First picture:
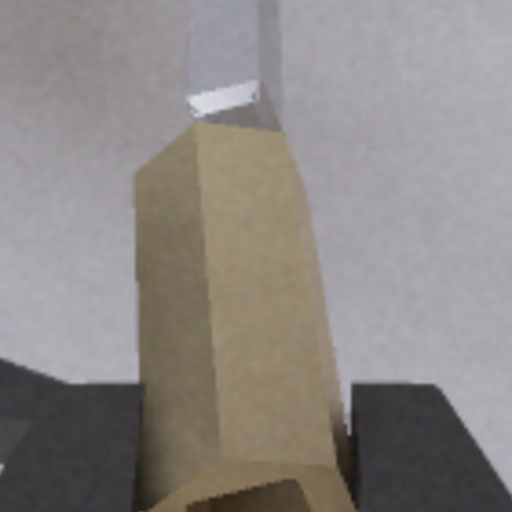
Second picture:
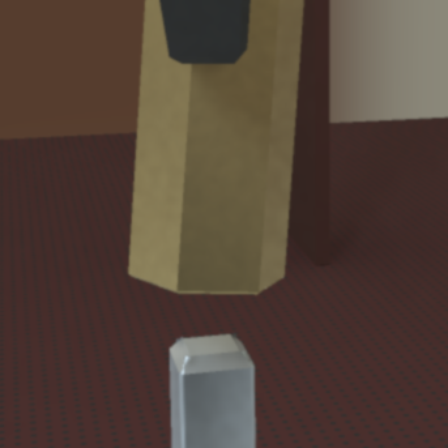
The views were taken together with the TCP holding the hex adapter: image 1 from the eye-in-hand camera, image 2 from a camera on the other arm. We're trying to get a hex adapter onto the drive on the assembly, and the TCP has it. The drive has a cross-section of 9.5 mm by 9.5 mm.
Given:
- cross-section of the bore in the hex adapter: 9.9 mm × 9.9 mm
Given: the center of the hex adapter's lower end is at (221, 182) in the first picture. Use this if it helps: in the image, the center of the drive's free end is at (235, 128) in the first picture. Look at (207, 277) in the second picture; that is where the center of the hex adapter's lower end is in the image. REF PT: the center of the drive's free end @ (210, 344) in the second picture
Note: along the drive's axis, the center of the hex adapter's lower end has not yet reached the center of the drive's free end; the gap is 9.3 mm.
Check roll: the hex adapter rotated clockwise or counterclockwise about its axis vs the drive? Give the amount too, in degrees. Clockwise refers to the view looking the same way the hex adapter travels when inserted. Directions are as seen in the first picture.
Clockwise, 1°
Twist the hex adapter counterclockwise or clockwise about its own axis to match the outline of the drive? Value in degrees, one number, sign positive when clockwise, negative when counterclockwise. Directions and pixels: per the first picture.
-1
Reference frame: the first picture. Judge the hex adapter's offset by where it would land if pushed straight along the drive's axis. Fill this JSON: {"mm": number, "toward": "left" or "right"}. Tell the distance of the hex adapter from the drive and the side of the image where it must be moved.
{"mm": 1, "toward": "right"}
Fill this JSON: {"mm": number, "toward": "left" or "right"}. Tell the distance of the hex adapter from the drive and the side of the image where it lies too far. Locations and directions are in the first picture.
{"mm": 1, "toward": "left"}
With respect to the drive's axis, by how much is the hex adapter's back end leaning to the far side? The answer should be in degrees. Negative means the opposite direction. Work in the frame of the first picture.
4
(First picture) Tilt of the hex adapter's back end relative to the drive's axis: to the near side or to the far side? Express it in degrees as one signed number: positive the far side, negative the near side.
4
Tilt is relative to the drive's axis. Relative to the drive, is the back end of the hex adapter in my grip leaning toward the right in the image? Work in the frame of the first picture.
Yes
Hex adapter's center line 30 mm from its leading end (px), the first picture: (244, 417)
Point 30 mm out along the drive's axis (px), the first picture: (232, 325)
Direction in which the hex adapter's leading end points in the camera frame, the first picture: [-0.09, -0.56, 0.82]
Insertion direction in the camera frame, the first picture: [0.00, -0.51, 0.86]
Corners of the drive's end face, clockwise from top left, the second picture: (175, 337), (235, 331), (247, 352), (185, 358)
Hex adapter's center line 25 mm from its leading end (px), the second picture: (220, 77)
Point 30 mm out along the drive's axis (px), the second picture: (206, 112)
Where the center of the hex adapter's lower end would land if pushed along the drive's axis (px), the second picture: (208, 348)
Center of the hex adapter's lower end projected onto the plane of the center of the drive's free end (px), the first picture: (222, 128)
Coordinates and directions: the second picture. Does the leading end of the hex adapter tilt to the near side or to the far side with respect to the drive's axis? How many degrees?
Near side, 4°
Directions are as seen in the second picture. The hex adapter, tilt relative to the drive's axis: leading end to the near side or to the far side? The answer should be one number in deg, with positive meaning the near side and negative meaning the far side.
4
